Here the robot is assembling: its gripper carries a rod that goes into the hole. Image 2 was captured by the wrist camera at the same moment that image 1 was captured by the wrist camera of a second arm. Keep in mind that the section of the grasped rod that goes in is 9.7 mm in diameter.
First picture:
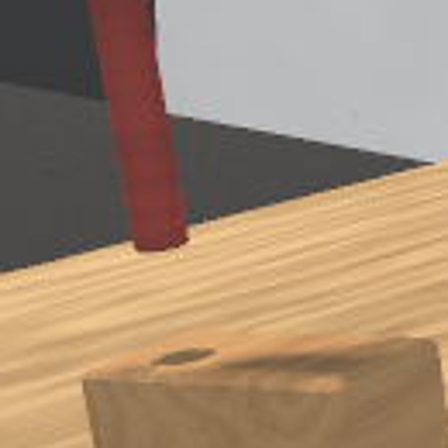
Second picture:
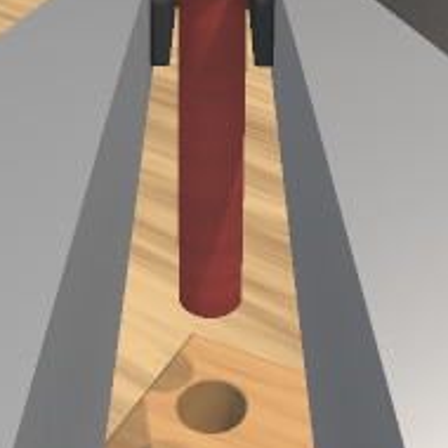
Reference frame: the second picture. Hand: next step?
It's lined up and straight, so guide it straight in.
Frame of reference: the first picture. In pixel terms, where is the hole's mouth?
(183, 356)
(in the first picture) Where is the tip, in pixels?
(162, 247)
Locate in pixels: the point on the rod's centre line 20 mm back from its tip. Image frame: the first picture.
(141, 132)
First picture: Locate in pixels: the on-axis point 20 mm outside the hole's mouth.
(163, 245)
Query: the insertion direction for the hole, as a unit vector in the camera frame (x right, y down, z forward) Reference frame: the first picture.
[0.16, 0.95, 0.25]
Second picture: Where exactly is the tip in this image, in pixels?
(210, 299)
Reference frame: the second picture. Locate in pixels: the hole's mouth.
(211, 404)
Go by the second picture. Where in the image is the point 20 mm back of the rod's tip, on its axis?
(211, 185)
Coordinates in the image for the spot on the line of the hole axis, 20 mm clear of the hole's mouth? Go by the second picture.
(212, 298)
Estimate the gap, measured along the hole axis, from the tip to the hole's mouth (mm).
19.6
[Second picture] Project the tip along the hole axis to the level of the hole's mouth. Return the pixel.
(209, 403)
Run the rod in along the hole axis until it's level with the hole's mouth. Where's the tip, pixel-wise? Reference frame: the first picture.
(181, 356)
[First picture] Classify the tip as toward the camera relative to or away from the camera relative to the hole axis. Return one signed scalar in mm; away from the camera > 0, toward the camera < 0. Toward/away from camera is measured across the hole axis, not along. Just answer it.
-0.2
